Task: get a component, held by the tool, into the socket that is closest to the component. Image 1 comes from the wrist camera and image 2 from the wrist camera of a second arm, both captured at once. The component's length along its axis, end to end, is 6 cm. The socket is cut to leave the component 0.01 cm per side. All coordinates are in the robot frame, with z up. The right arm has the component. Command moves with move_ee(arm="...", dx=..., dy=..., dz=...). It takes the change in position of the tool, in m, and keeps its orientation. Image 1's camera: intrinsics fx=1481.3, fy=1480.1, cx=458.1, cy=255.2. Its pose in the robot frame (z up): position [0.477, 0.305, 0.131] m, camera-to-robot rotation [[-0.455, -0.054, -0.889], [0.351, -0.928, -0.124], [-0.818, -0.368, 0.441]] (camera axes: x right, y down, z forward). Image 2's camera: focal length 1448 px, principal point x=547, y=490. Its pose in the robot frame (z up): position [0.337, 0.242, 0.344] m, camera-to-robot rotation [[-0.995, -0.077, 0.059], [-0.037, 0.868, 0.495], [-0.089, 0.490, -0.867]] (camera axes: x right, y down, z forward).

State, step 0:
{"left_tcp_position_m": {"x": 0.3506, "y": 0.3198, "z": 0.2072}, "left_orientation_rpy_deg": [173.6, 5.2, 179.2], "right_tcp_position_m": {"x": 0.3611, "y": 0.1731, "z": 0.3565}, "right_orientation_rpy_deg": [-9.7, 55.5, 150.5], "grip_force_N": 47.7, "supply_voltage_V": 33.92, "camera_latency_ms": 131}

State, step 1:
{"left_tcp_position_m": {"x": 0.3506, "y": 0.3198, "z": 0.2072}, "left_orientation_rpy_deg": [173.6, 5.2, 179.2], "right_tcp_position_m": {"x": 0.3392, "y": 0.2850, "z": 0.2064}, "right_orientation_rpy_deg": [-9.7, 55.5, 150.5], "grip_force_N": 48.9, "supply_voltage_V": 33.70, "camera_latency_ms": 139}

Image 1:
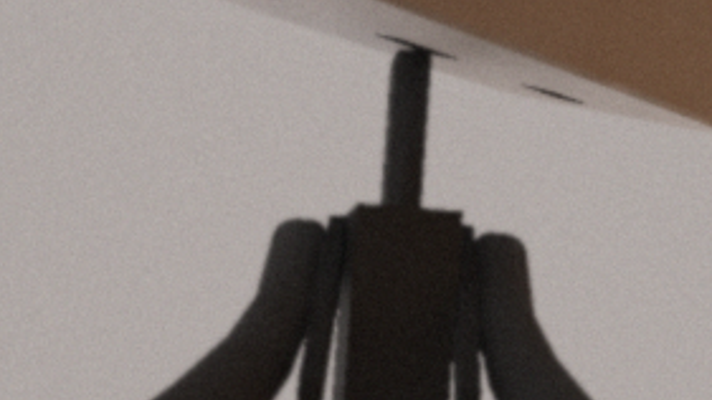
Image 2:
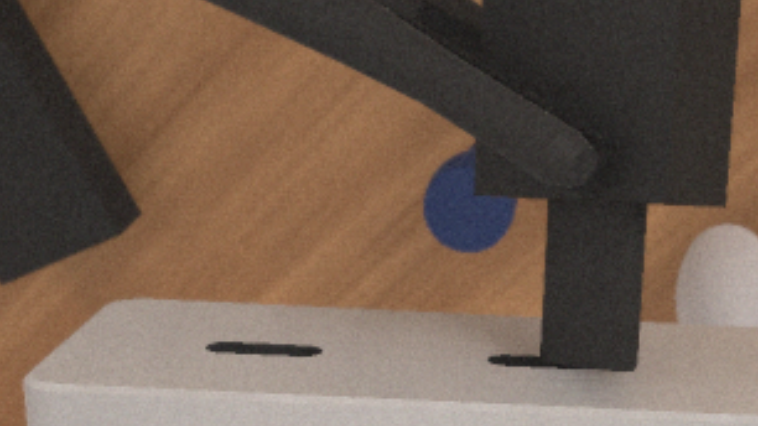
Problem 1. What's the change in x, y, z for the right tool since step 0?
{"x": -0.0219, "y": 0.1119, "z": -0.1501}
